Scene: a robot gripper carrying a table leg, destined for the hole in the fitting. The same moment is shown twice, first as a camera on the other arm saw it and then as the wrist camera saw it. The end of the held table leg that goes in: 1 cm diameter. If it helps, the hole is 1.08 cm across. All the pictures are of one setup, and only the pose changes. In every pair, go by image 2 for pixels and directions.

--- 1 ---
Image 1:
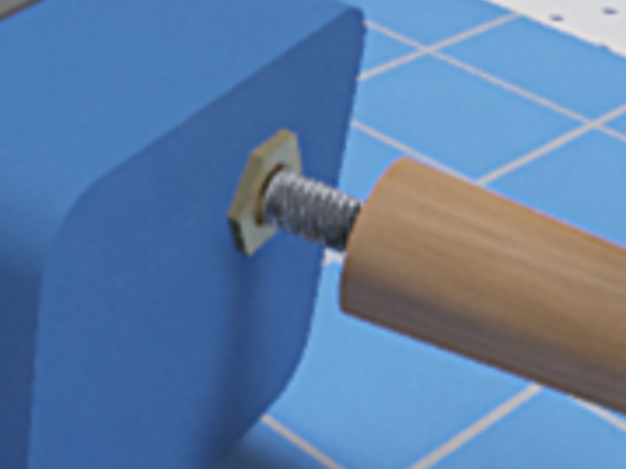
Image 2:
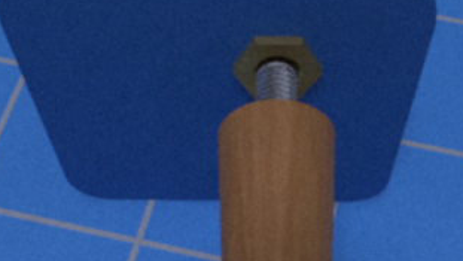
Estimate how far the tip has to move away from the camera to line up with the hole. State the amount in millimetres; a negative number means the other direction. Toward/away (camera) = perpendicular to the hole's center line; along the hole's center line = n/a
0
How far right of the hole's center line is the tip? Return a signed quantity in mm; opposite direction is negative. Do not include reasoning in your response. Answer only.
0
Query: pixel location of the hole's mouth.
(277, 73)
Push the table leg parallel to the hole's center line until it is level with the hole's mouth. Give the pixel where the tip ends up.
(276, 73)

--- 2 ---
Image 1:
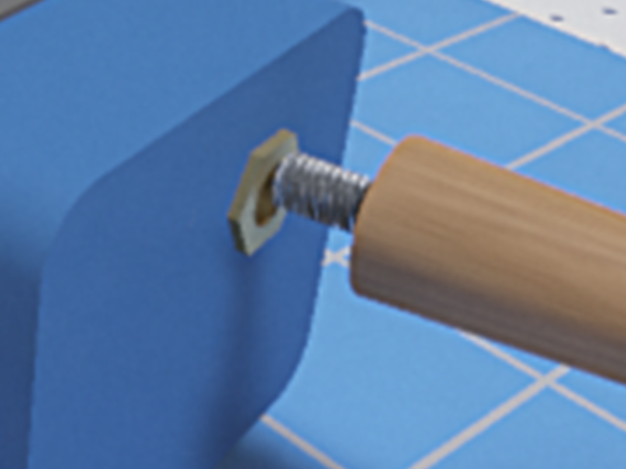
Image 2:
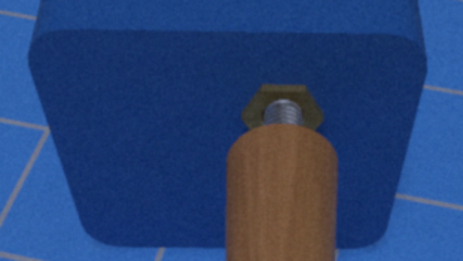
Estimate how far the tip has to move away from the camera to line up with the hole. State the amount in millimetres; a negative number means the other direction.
4
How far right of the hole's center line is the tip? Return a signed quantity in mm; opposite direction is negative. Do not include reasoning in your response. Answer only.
0
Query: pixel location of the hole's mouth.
(282, 119)
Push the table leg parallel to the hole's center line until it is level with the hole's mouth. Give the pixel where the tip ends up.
(283, 108)
